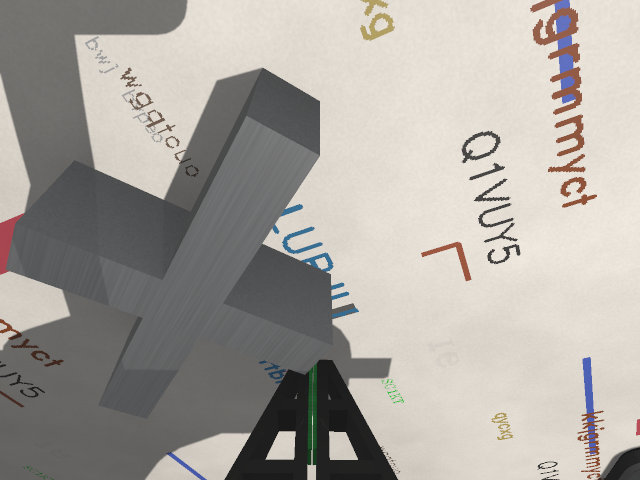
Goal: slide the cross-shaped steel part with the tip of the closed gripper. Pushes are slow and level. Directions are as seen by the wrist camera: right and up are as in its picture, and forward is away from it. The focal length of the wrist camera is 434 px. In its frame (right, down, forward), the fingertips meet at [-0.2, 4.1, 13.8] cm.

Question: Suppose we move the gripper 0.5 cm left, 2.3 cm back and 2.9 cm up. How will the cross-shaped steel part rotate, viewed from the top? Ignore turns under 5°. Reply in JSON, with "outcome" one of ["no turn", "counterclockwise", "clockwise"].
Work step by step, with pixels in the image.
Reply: The push goes from [313, 369] to [294, 284].
In the image, it goes mostly up.
The center of mass is at [195, 272].
The push's line passes right of the center of mass.
Pushing up, right of the center of mass, turns it counterclockwise.
Answer: {"outcome": "counterclockwise"}
